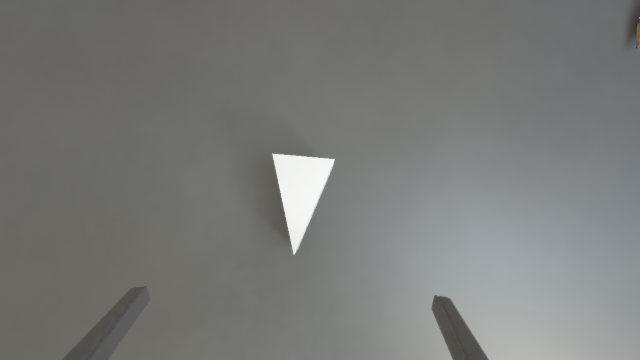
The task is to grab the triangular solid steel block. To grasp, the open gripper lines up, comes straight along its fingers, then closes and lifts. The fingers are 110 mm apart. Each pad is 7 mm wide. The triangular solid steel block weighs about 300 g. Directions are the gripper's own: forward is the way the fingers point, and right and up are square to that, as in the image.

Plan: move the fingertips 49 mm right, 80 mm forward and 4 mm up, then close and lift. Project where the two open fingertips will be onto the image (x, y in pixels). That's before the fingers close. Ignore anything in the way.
(294, 195) and (467, 201)

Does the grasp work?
No.

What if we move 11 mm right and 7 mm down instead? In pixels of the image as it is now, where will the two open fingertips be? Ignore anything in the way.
(179, 307) and (456, 316)

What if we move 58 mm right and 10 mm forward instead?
(300, 280) and (563, 288)
